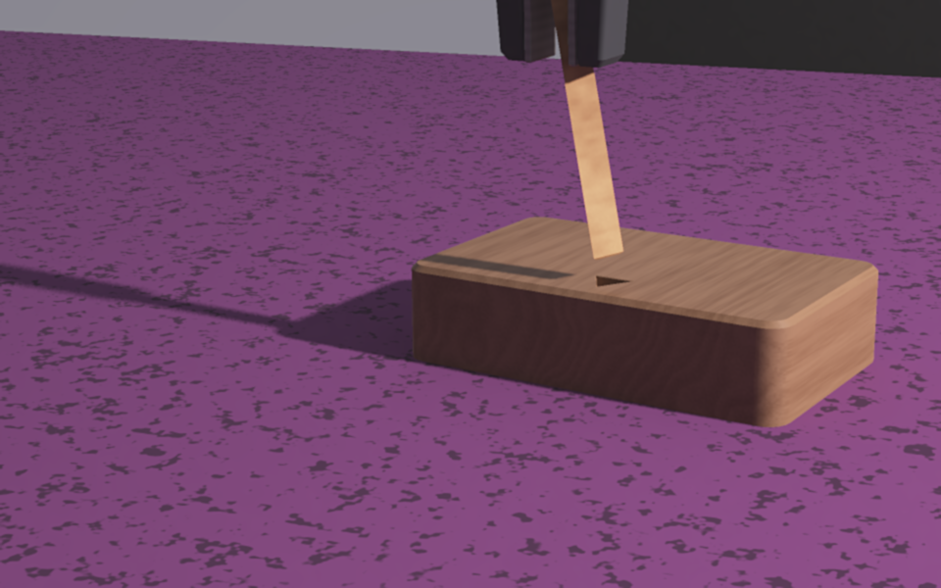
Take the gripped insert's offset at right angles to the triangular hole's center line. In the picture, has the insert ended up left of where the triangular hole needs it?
Yes
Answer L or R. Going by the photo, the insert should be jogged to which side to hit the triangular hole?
R
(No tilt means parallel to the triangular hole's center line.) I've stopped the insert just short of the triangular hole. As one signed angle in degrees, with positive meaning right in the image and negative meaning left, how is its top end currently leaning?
-10°
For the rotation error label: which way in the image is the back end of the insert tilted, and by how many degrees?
Left, 10°
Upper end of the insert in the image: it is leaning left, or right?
left
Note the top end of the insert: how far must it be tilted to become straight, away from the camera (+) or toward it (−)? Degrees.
-5°
